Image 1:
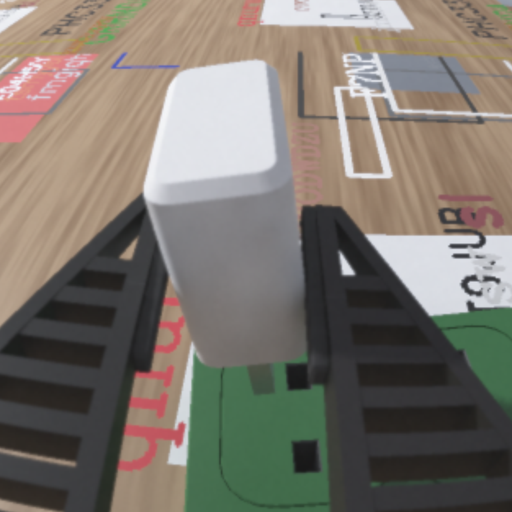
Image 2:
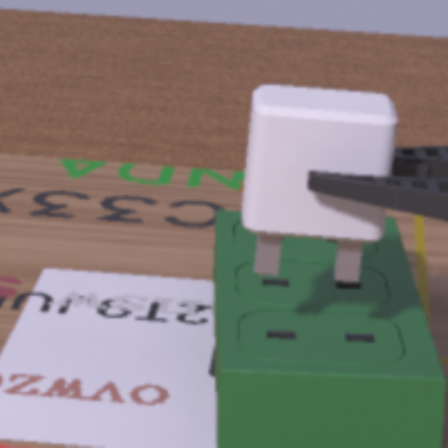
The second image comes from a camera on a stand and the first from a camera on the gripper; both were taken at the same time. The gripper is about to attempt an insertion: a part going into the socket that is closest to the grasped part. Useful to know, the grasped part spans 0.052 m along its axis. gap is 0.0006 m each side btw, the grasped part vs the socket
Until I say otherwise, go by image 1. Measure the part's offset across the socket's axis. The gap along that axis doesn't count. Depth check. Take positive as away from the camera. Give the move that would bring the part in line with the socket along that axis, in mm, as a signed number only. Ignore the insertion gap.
-5.0
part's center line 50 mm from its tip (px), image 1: [220, 121]
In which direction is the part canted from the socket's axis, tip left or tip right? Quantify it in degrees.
right, 6.3°
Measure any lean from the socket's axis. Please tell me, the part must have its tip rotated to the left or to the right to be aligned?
To the left.
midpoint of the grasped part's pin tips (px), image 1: [262, 337]
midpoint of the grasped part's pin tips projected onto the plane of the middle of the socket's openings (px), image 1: [263, 395]
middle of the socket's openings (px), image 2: [320, 336]
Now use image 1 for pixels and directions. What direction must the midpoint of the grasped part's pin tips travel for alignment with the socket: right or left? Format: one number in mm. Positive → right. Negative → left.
9.0
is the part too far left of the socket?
yes
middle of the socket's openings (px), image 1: [302, 414]
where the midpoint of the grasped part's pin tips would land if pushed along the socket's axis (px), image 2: [301, 347]
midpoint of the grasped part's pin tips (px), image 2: [305, 275]
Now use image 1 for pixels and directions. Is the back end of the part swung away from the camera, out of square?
No
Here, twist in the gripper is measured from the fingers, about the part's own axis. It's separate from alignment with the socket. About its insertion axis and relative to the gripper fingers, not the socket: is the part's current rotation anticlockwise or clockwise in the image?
anticlockwise
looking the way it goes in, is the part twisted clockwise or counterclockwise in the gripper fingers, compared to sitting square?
counterclockwise
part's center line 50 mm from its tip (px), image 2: [324, 106]
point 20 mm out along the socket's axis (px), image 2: [324, 268]
